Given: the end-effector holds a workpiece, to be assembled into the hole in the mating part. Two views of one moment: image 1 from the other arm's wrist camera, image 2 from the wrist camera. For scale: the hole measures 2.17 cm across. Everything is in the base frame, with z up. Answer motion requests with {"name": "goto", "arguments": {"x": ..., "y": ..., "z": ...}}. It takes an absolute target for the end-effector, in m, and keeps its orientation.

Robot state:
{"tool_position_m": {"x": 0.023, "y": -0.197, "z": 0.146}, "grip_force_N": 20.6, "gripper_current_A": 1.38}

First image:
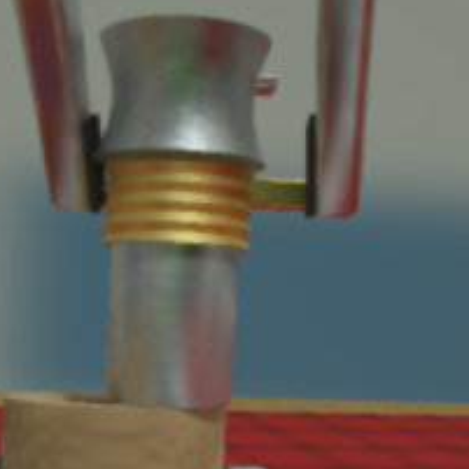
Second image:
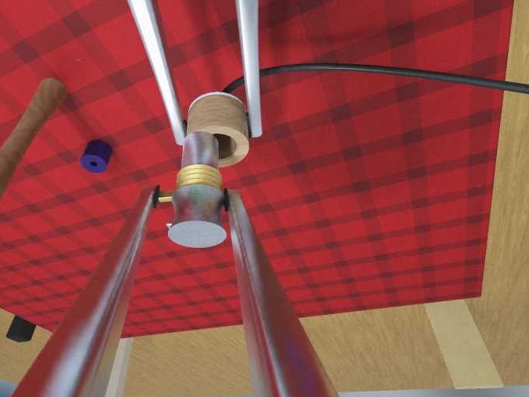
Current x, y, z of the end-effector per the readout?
{"x": 0.023, "y": -0.197, "z": 0.146}
